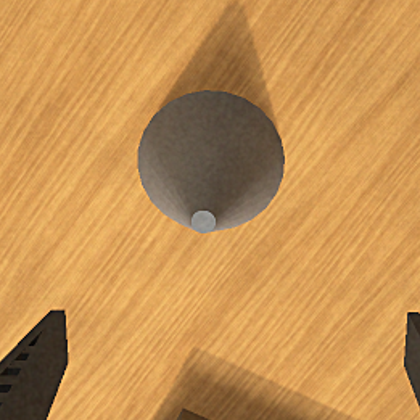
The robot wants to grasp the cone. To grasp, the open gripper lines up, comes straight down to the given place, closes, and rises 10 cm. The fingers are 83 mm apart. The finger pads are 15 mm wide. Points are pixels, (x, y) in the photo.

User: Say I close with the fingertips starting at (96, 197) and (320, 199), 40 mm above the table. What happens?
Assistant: It's held firmly, and lifts cleanly.
